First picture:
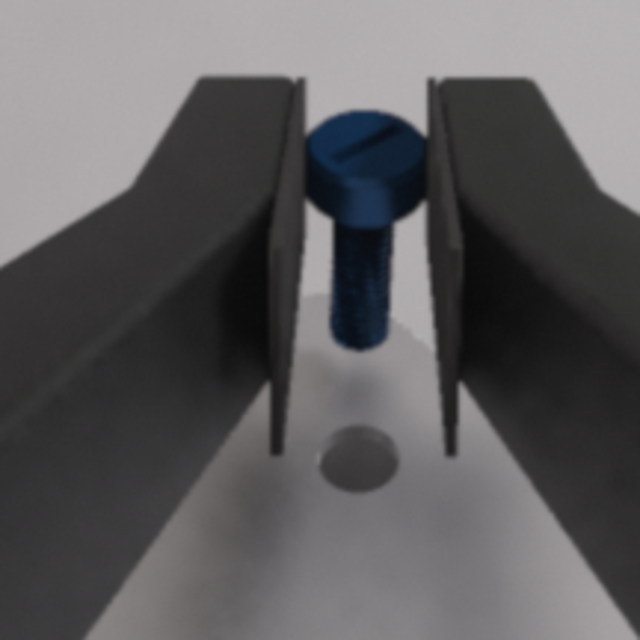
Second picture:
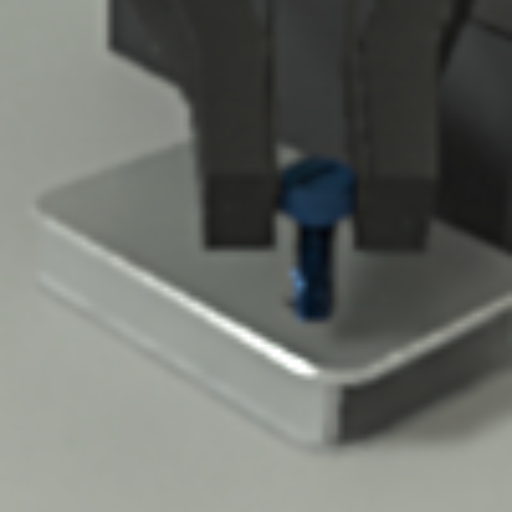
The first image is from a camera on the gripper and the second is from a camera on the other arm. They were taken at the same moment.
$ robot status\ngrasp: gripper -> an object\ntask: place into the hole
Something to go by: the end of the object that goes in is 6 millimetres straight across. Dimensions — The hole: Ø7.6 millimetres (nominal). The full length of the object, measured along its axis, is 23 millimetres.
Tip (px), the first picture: (359, 331)
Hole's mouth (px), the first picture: (358, 458)
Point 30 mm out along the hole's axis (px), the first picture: (359, 212)
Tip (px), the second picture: (313, 313)
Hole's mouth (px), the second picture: (307, 299)
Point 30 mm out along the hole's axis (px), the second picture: (317, 117)
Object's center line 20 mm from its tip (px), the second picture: (317, 192)
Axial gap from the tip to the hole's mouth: 4 mm
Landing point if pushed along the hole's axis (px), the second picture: (312, 338)
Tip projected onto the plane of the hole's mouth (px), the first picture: (358, 361)
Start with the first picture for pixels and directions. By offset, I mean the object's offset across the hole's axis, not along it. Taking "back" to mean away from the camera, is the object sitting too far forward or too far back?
too far back
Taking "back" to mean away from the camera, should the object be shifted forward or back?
forward
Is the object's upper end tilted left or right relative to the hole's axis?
Right
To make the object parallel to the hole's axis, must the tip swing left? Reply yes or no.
No
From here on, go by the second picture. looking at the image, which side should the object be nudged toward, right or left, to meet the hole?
left
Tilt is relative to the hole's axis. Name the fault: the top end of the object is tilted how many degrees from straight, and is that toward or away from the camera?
2 degrees toward the camera
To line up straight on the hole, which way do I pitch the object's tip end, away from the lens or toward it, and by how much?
Toward the lens, 2°
